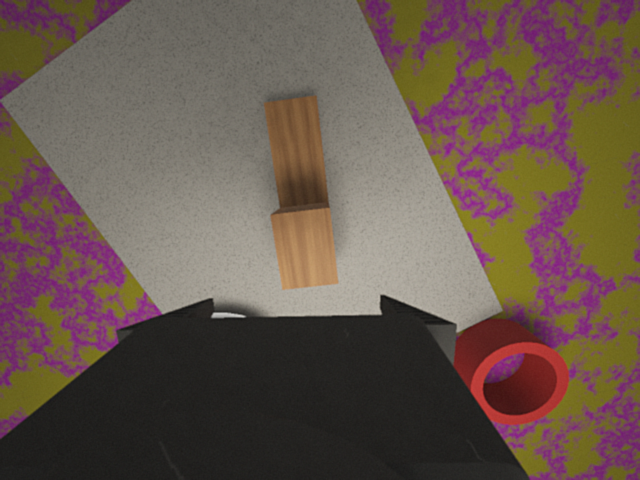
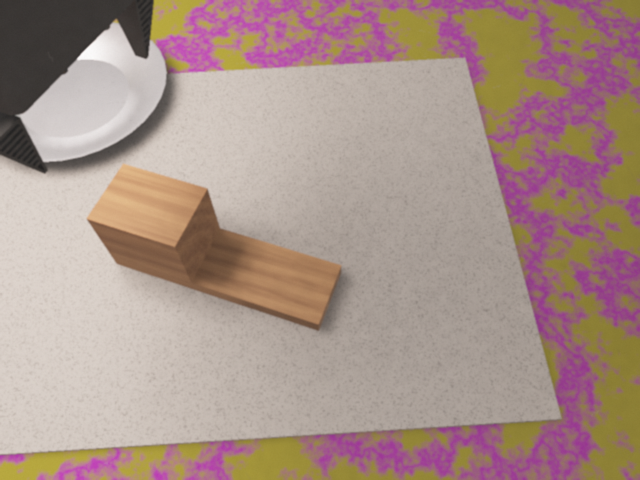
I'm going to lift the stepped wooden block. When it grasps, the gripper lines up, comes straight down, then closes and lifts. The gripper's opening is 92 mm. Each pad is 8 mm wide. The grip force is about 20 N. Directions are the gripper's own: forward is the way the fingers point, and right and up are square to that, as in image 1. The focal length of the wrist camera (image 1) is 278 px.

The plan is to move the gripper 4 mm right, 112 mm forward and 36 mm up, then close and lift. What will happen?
It's held firmly, and lifts cleanly.

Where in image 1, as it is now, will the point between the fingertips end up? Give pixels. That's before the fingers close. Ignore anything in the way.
(310, 212)

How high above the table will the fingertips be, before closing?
45 mm
